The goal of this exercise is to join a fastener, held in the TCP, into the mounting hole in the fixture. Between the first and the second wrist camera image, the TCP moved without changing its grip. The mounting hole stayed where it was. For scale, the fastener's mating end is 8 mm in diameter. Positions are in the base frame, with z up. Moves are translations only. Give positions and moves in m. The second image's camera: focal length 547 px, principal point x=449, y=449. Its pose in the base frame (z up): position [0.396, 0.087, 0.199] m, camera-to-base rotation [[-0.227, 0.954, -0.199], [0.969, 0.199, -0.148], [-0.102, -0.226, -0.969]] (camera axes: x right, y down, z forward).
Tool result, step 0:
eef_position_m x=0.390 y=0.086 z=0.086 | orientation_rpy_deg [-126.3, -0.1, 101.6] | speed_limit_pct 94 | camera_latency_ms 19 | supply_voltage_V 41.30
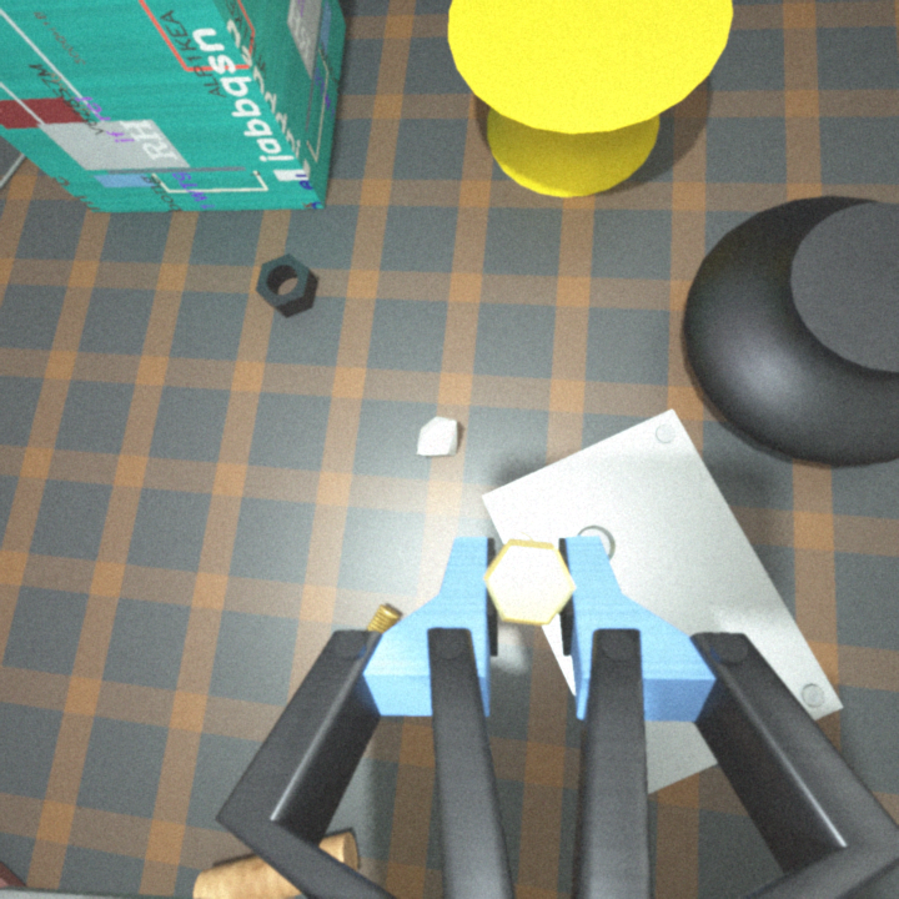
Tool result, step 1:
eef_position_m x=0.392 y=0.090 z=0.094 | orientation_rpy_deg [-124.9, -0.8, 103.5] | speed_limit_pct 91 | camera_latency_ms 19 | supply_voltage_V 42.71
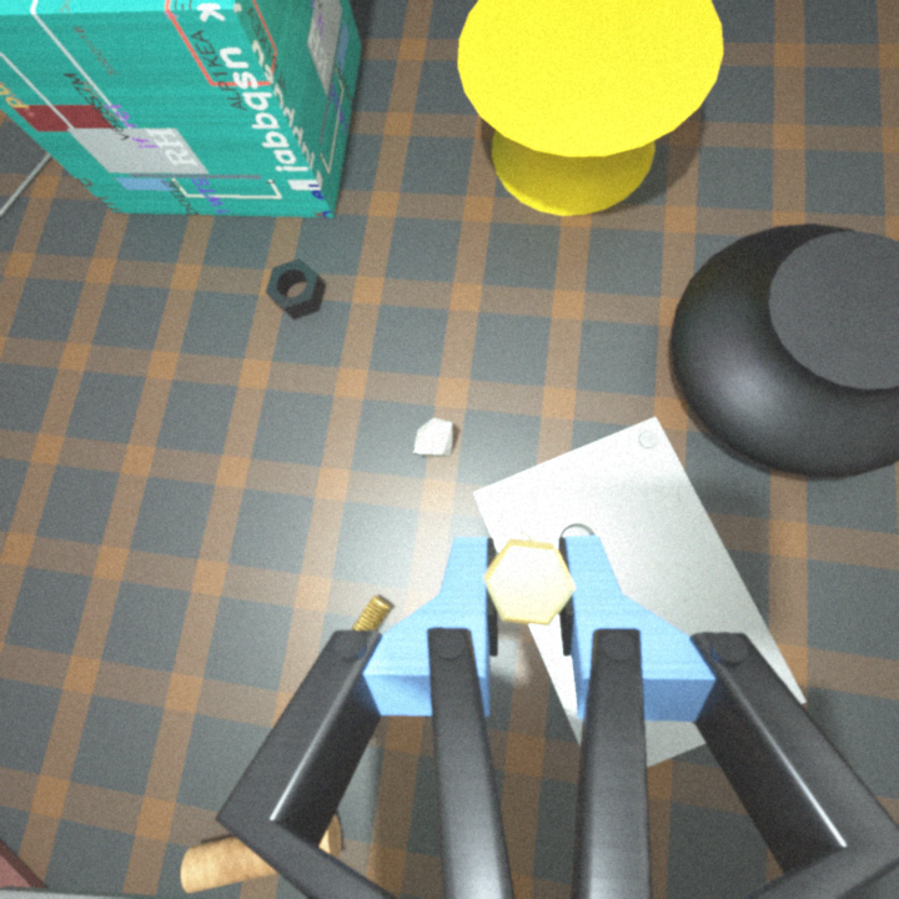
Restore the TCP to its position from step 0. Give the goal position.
x=0.390 y=0.086 z=0.086
